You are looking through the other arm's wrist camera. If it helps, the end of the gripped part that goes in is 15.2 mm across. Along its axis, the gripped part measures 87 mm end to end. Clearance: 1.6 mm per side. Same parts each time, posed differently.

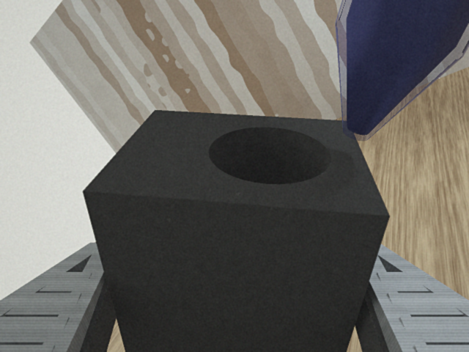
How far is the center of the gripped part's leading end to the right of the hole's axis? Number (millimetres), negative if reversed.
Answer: 12
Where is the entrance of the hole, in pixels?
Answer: [269, 151]

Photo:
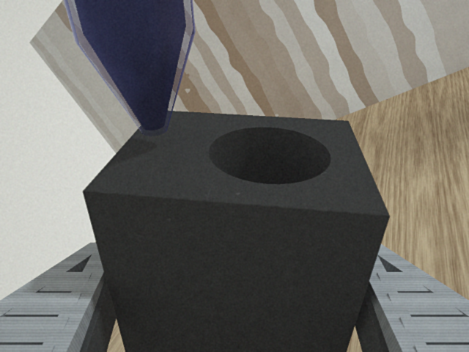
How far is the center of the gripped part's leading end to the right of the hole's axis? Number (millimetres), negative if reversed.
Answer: -17
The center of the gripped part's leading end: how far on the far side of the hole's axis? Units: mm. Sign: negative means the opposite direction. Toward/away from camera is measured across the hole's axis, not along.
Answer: 3
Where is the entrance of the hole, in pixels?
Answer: [269, 151]

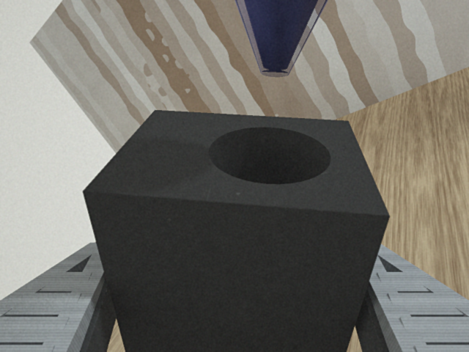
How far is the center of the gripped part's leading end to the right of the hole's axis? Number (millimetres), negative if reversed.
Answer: 0
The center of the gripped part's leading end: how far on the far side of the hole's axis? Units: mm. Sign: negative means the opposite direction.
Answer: 0
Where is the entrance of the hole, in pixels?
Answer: [269, 151]

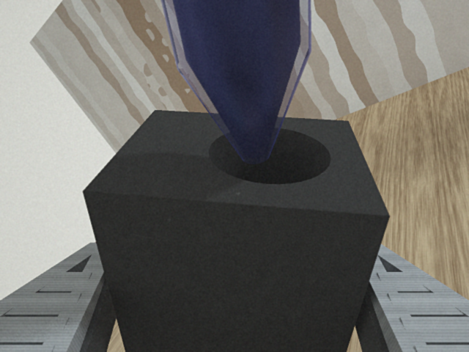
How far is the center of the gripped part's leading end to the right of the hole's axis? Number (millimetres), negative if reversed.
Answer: -2
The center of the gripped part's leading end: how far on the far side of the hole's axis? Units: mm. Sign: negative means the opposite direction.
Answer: -5
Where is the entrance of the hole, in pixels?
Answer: [269, 151]

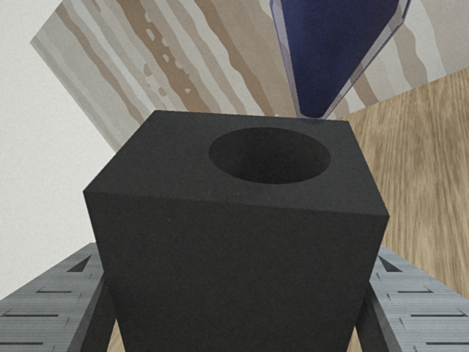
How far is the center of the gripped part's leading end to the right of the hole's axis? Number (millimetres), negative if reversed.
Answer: 5
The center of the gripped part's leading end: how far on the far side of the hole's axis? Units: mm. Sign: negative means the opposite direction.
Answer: -1
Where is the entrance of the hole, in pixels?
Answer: [269, 151]

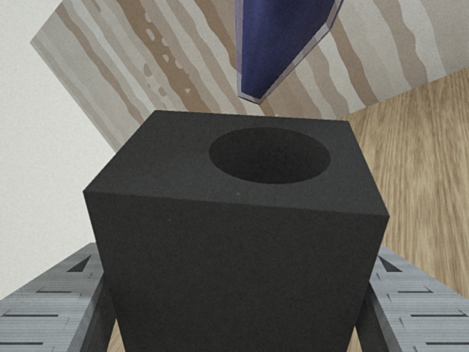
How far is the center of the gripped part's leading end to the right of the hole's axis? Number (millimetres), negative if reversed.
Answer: -4
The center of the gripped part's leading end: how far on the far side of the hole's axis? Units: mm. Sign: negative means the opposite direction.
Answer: 5
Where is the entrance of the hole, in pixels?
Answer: [269, 151]

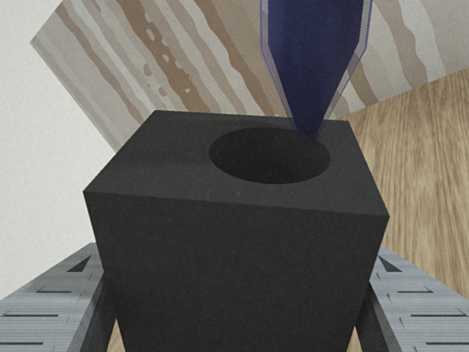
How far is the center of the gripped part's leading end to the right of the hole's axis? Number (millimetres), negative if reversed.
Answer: 6
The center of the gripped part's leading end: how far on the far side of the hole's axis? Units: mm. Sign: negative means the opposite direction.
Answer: 6
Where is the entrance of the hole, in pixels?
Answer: [269, 151]

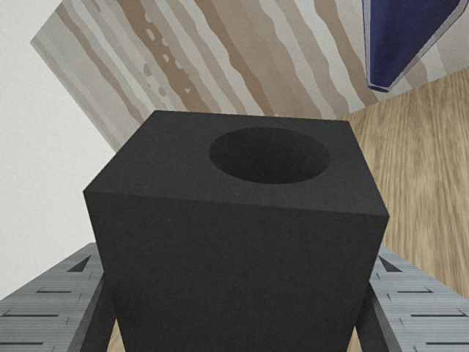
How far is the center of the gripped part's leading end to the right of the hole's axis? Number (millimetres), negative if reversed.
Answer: 15
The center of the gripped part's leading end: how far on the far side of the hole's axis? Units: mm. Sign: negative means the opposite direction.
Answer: 18
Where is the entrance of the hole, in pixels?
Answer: [269, 151]
